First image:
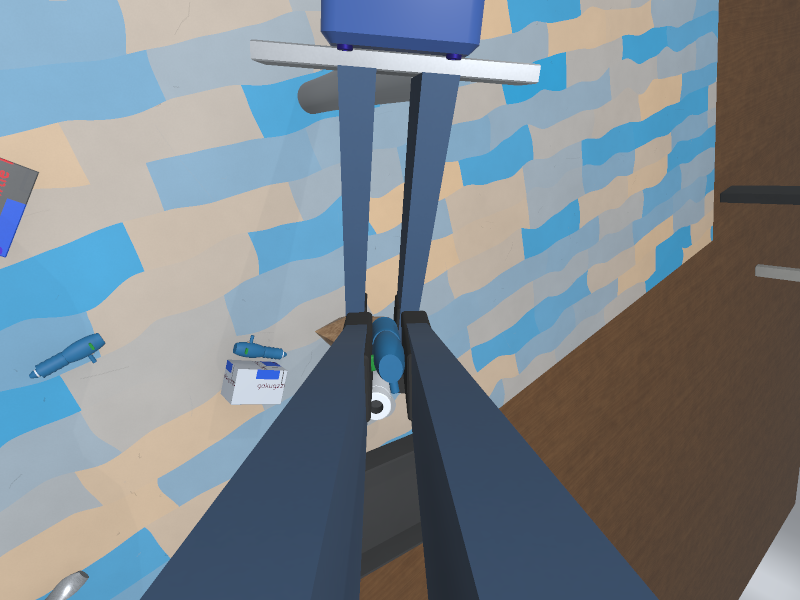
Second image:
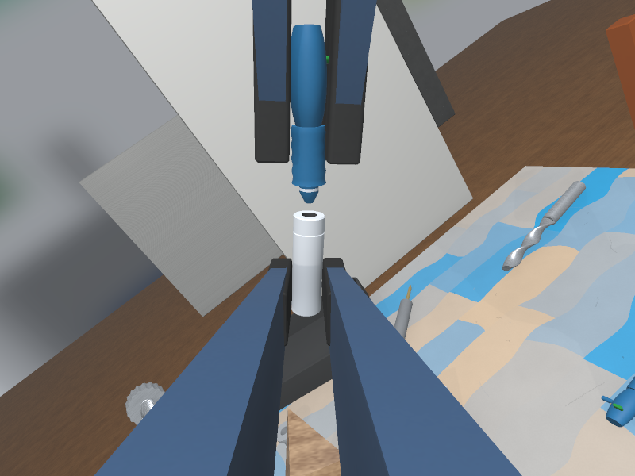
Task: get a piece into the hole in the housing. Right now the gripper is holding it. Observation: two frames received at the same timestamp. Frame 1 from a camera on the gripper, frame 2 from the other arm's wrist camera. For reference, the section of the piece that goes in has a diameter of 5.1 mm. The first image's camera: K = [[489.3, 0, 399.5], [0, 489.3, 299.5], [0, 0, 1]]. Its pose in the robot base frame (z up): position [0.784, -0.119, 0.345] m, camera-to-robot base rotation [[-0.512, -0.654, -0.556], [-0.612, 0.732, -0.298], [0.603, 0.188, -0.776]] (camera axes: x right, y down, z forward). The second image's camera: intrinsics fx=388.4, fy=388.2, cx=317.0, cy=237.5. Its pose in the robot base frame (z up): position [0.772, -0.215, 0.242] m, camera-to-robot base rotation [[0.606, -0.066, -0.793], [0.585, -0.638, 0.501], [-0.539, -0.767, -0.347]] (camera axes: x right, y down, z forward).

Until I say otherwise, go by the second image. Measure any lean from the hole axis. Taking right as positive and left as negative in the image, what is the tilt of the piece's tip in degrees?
3°
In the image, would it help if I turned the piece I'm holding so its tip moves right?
No
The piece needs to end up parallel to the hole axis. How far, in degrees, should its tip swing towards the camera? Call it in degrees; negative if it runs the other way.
2
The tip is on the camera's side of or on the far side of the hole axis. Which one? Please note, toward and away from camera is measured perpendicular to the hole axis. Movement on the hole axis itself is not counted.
Camera's side
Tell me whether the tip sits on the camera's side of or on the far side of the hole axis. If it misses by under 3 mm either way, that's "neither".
Camera's side
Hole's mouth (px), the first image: (375, 407)
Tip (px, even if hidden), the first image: (383, 325)
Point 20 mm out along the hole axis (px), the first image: (375, 433)
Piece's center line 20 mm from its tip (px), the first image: (386, 343)
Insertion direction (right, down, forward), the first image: [-0.03, -0.24, 0.97]
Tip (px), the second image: (309, 202)
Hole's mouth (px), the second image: (309, 214)
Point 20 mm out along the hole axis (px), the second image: (311, 160)
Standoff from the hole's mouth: 15.0 mm
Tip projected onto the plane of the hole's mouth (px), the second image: (307, 254)
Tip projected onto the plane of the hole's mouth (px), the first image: (383, 313)
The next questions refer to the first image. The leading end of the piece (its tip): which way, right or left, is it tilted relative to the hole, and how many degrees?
Left, 3°
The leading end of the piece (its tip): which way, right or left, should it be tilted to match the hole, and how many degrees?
Right, 3°
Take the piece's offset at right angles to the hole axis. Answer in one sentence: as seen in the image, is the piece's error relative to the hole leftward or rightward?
Its error is rightward.
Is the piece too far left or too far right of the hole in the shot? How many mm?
Right, 2.1 mm
